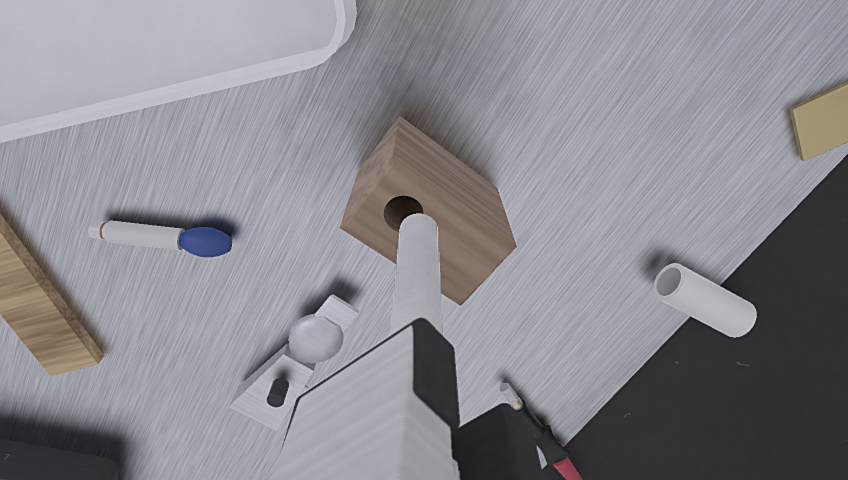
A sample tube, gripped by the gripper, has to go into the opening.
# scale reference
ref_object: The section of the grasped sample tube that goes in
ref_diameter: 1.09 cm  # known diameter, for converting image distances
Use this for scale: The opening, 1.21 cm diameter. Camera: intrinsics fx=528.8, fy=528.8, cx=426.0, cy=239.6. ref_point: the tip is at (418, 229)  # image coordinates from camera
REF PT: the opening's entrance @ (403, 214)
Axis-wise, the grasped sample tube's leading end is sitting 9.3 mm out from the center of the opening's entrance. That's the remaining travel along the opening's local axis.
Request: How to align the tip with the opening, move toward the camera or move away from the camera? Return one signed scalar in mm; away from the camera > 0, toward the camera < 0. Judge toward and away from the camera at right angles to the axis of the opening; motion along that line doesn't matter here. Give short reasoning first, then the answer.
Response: Tip at (418, 229), opening at (403, 214)
Gap along the axis ≈ 9.3 mm
Pushed straight in, it lands at (419, 215)
Its miss has a component of 0.7 px away from the camera
Scale that way ≈ 3.04 px/mm
Offset = 0.7 / 3.04 = 0.2 mm
Final answer: -0.2

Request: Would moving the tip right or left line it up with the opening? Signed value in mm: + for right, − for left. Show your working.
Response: Tip at (418, 229), opening at (403, 214)
Gap along the axis ≈ 9.3 mm
Pushed straight in, it lands at (419, 215)
Its miss has a component of 15.5 px right
Scale that way ≈ 3.34 px/mm
Offset = 15.5 / 3.34 = 4.6 mm
Final answer: -4.6
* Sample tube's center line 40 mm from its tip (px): (416, 310)
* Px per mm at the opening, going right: 3.3
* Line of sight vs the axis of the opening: 25 degrees
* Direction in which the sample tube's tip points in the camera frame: [0.00, -0.46, 0.89]
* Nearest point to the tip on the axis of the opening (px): (402, 227)
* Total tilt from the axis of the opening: 0 degrees
